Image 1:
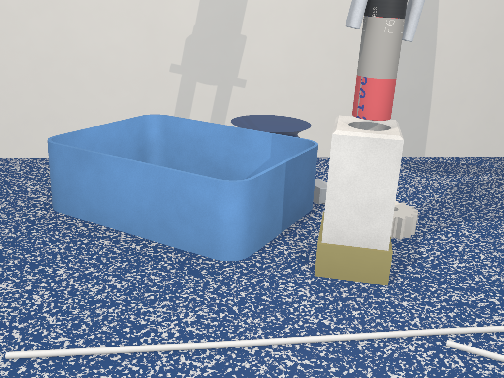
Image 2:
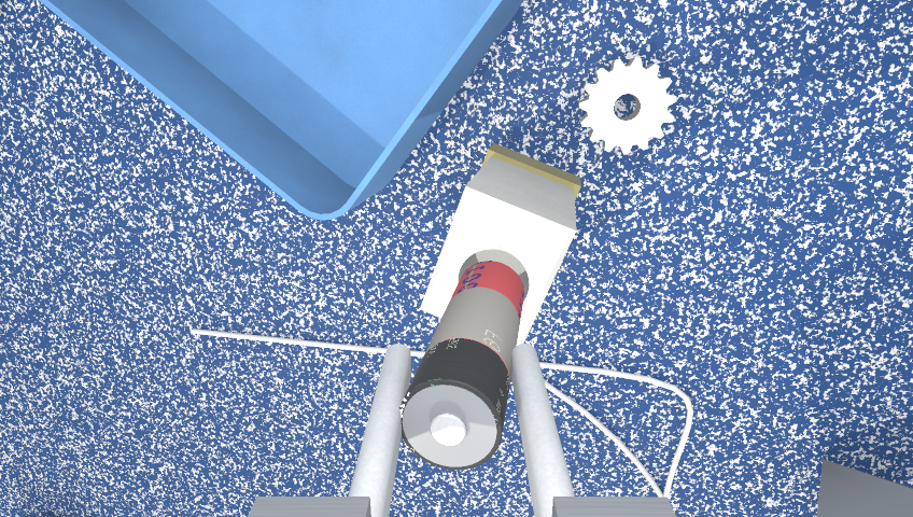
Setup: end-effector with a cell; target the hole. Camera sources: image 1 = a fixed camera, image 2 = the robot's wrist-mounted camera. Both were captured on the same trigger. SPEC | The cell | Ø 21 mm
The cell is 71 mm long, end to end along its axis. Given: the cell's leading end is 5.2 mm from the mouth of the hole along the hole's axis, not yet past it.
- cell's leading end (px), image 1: (371, 117)
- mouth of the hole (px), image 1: (369, 126)
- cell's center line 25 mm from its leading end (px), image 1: (377, 70)
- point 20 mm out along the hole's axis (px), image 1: (373, 89)
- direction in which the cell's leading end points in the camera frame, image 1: [-0.06, 0.94, 0.32]
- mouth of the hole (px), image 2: (493, 283)
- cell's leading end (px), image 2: (490, 291)
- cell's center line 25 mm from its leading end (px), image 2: (480, 326)
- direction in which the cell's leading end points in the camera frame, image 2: [0.18, -0.32, 0.93]
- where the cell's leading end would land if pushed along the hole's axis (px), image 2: (493, 285)
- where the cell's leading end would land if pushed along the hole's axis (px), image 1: (370, 126)
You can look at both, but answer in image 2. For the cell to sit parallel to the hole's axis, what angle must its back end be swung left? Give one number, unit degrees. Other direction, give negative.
1
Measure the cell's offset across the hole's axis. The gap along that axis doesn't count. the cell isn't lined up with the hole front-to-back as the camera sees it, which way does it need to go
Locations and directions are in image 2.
forward, toward the camera
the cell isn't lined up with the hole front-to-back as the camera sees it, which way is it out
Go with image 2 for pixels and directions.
back, away from the camera
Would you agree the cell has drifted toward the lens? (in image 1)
Yes
